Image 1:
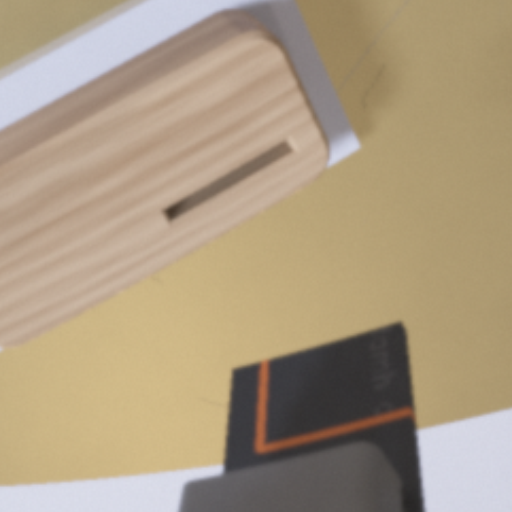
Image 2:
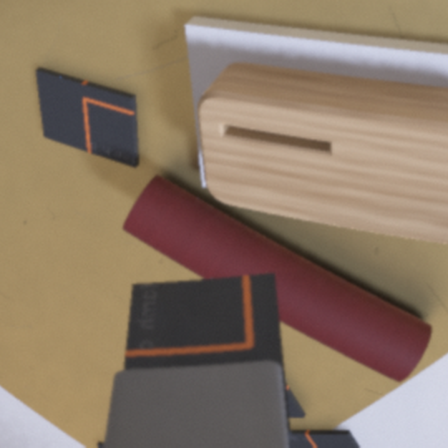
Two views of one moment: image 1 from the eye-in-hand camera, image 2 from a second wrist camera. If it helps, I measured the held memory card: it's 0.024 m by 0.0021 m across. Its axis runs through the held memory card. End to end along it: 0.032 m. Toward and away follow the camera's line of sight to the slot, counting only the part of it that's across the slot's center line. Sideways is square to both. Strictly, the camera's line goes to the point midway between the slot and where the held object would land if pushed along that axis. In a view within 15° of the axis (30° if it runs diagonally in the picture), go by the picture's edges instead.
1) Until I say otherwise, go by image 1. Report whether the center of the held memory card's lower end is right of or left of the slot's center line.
Left

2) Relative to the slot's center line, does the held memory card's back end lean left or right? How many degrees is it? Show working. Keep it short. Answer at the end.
Leading end at [317, 350]
10 mm back along its center line: [317, 407]
If it were straight, that would be at [349, 394]
The difference has a component of 32.9 px left
At about 8.05 px/mm, that's 32.9 / 8.05 = 4.1 mm
Its back end leans asin(4.1 / 10) = 24° that way, so its leading end points right
Answer: Left, 24°

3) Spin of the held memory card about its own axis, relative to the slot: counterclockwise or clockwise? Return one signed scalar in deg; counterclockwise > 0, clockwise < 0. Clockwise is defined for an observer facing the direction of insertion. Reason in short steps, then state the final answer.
Across its leading end, its midline runs from [235, 372] to [404, 324]
Matched to the slot, that would run from [234, 370] to [404, 326]
So it's rolled about 2° counterclockwise
Answer: 2

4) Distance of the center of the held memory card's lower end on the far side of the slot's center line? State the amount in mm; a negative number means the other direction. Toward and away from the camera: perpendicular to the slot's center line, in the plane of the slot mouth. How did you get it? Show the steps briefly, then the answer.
Image 1: leading end at [317, 350], slot at [230, 181]
Image 2: leading end at [203, 282], slot at [274, 139]
Let g be the gap along the axis, d the offset away from image 1's camera, and s the offset to the right in image 1
s ≈ -4.0 mm
In image 1 it looks 25.0 mm out along the axis: 0.54 g + 0.84 d + 0.02 s = 25.0
In image 2 it looks 27.1 mm out along the axis: 0.65 g - 0.65 d + 0.4 s = 27.1
Solving: g = 45.1 mm, d = 0.9 mm
Answer: 0.9
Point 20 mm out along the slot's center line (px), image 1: [271, 237]
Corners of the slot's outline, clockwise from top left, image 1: [164, 211], [289, 139], [295, 151], [171, 222]
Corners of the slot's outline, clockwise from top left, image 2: [221, 125], [329, 143], [329, 153], [222, 135]
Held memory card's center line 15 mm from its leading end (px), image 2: [203, 350]
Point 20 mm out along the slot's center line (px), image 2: [239, 195]
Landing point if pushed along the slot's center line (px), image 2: [291, 137]
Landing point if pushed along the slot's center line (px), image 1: [214, 198]
